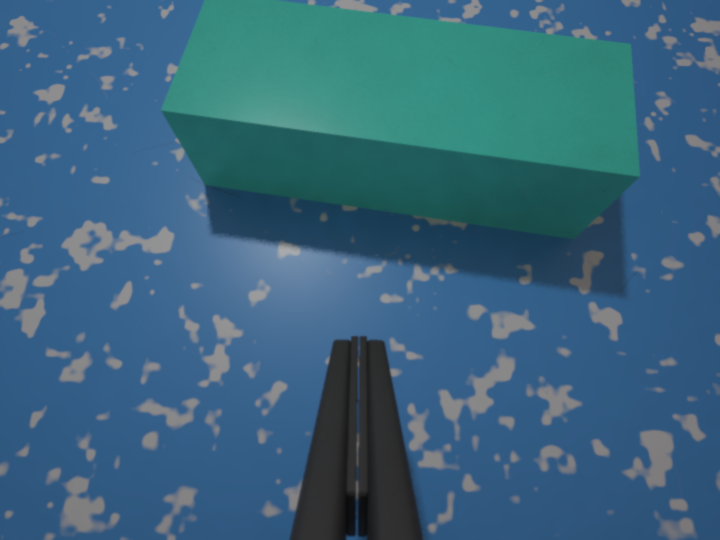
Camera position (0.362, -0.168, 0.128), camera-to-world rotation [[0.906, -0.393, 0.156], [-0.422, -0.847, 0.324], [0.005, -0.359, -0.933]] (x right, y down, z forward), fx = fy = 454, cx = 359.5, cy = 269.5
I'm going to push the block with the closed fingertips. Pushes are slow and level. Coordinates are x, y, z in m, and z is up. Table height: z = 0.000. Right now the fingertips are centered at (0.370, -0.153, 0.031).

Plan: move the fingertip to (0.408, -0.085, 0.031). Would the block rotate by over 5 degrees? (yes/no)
yes
